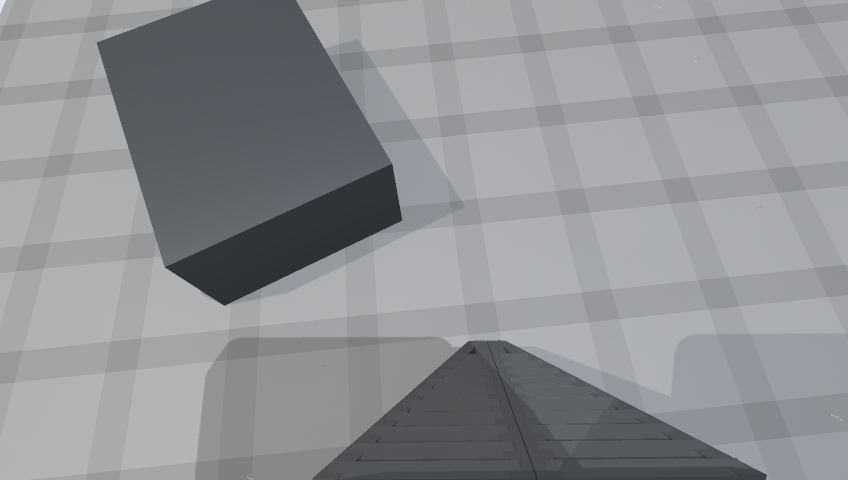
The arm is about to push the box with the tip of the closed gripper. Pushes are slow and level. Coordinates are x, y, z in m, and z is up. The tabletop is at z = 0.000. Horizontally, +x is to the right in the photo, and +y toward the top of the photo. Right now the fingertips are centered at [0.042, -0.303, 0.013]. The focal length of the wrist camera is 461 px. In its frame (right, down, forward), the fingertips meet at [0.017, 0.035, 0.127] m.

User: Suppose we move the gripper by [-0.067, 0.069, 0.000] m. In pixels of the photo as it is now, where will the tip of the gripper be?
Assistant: [279, 162]

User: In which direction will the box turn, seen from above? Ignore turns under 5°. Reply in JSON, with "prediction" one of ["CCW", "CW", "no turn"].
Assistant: {"prediction": "no turn"}

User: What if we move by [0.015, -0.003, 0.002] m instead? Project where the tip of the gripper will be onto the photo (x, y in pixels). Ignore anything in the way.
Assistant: [541, 377]

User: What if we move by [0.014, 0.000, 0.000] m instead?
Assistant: [536, 368]
